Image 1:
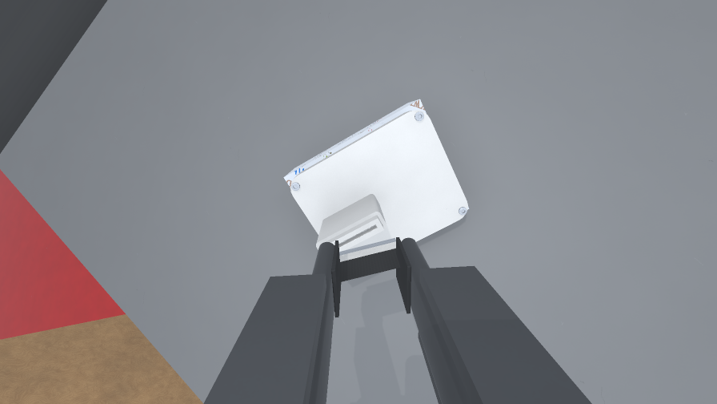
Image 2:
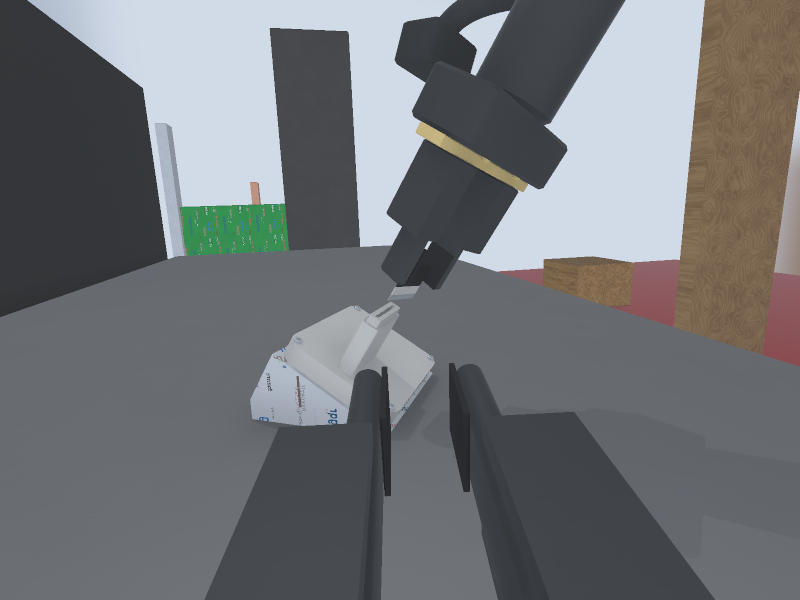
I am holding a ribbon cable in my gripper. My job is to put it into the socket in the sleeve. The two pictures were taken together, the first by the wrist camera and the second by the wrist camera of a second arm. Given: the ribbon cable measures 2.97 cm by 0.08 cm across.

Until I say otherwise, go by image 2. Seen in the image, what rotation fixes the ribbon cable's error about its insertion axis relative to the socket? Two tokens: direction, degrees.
anticlockwise 14
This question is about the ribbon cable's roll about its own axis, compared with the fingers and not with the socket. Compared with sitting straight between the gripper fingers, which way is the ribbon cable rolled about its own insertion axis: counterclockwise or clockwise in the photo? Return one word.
counterclockwise
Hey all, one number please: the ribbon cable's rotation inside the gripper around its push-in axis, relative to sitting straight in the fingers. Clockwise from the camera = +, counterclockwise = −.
-12°
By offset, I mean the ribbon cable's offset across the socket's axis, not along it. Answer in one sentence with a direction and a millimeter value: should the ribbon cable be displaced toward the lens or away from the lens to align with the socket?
It should be displaced 6.7 mm toward the lens.
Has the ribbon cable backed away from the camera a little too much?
Yes
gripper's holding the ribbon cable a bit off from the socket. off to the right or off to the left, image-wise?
to the right
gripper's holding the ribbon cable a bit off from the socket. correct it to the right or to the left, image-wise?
to the left
